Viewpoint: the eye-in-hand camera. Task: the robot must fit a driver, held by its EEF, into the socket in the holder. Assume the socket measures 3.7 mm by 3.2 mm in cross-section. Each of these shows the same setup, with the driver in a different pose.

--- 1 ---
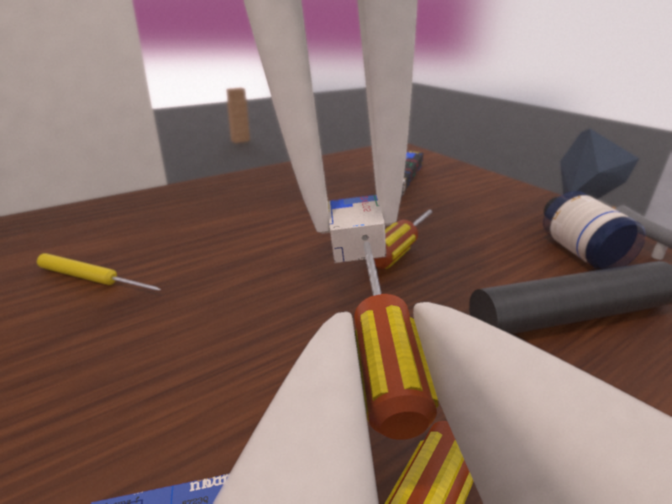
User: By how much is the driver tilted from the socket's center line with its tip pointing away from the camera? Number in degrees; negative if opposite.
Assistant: 0

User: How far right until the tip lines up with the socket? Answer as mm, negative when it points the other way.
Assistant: 0

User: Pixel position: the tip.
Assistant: (366, 243)

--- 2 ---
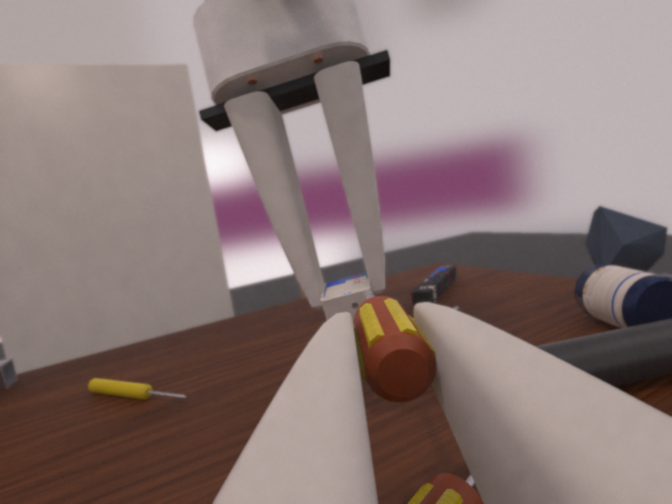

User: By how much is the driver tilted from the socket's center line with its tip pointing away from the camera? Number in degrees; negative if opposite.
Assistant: +6

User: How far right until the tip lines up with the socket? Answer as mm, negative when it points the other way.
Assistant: -6

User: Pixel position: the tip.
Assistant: (367, 292)

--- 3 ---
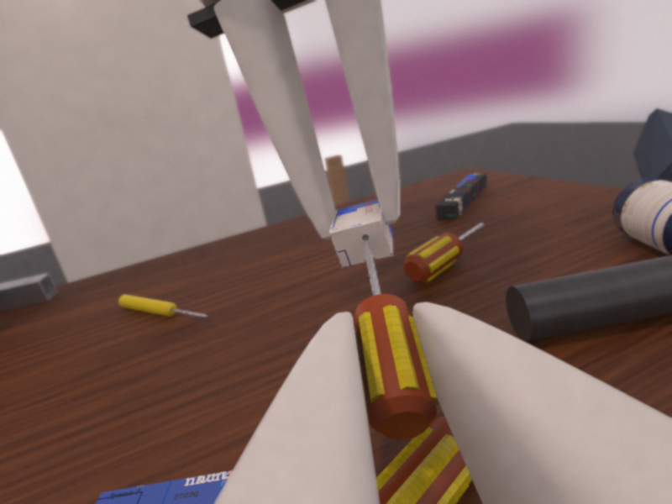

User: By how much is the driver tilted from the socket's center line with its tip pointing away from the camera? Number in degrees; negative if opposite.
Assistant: -7

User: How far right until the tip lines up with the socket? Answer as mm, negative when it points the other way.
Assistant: -1

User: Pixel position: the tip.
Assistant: (366, 243)

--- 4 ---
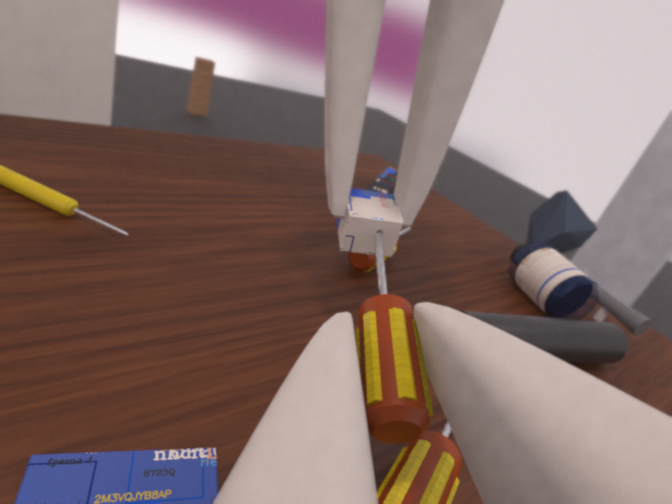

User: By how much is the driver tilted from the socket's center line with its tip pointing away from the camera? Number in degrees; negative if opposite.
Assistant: -4

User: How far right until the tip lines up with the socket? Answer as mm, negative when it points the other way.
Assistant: +1

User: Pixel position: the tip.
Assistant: (377, 235)

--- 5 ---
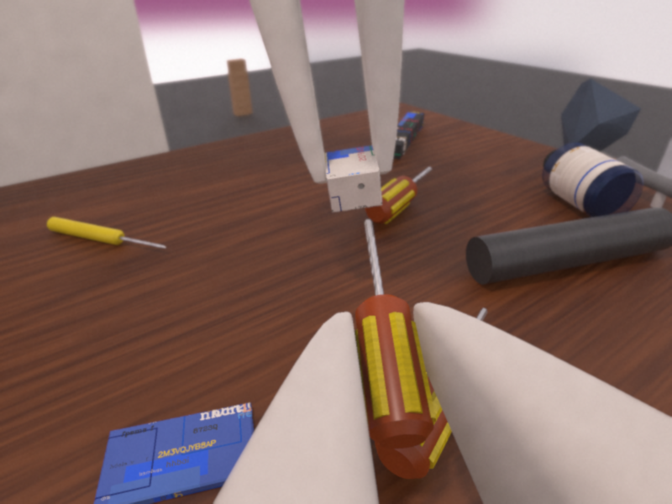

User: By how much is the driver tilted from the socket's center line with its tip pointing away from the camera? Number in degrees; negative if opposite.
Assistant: -11

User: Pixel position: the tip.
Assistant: (368, 221)

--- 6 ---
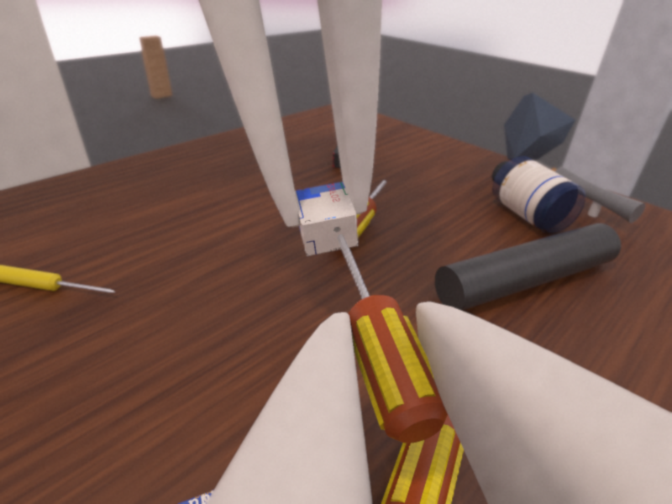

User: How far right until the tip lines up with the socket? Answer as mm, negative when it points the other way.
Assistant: 0

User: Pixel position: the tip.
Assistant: (340, 236)

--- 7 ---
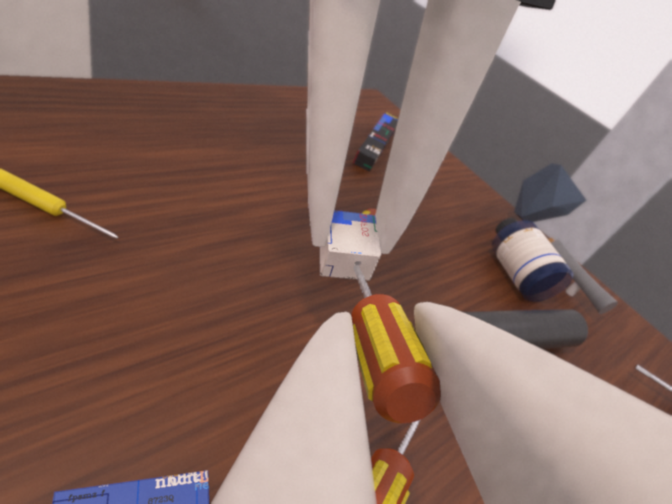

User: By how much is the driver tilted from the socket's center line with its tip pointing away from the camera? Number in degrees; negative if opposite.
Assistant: +27

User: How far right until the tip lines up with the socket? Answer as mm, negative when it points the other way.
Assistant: +1

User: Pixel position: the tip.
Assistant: (356, 267)

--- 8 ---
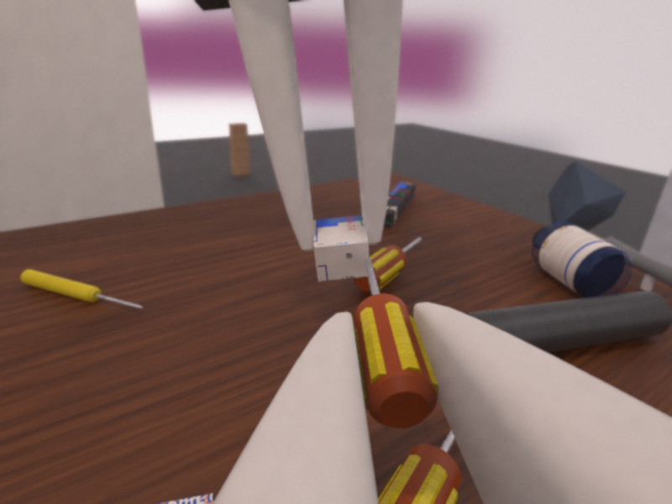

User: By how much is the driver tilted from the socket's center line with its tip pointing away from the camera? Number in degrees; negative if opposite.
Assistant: +5

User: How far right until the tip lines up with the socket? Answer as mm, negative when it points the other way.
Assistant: -8

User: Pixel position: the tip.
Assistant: (367, 260)
